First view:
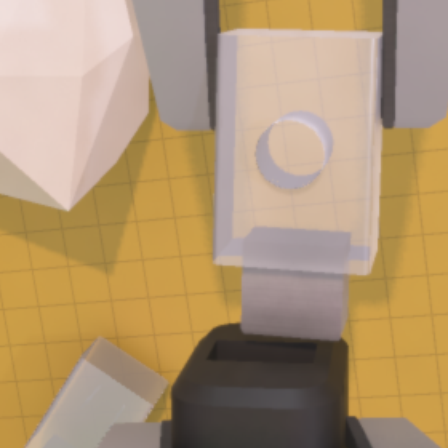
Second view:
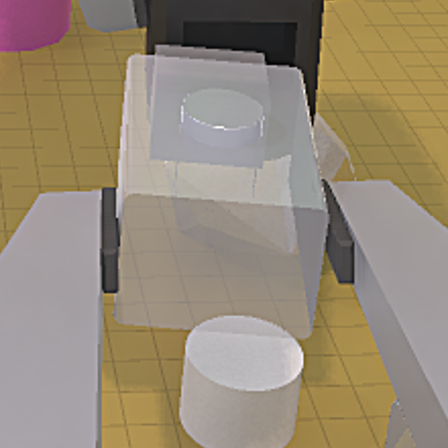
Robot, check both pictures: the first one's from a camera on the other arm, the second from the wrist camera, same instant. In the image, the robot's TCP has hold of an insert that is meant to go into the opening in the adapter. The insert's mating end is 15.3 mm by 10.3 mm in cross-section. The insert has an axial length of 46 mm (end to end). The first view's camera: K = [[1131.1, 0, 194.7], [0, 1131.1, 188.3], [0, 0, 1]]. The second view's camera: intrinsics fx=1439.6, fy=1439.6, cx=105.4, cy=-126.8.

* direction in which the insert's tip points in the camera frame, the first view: [-0.01, 0.98, 0.19]
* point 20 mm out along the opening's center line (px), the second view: (252,131)
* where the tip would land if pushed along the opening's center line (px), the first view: (295,349)
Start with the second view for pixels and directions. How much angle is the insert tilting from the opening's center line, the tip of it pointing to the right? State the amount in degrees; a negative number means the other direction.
+2
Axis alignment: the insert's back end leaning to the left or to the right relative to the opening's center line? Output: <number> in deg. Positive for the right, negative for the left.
-2
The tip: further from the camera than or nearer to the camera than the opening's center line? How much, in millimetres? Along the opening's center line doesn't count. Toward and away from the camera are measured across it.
further, 0.9 mm
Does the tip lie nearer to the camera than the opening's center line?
no
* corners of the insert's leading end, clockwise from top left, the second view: (158,44), (260,52), (253,113), (152,105)
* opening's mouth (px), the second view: (238,56)
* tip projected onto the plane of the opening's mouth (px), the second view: (204,67)
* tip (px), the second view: (206,79)
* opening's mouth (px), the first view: (263,351)
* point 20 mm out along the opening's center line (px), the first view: (261,225)
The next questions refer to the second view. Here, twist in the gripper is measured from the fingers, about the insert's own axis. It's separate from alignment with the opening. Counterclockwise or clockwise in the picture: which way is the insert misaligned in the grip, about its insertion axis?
clockwise
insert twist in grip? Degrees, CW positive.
+7°
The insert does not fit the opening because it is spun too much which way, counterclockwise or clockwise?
clockwise
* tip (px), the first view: (295,327)
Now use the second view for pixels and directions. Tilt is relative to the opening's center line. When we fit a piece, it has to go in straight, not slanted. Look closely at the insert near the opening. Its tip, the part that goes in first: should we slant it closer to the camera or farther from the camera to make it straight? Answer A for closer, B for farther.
A
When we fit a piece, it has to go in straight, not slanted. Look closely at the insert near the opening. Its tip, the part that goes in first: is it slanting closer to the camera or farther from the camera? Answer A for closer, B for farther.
B
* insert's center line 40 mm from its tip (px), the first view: (302,71)
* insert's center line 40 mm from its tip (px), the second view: (217,239)
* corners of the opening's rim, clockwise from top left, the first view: (216,340), (317,342), (313,363), (205,360)
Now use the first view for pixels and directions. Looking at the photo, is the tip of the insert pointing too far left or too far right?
It's pointing too far left.
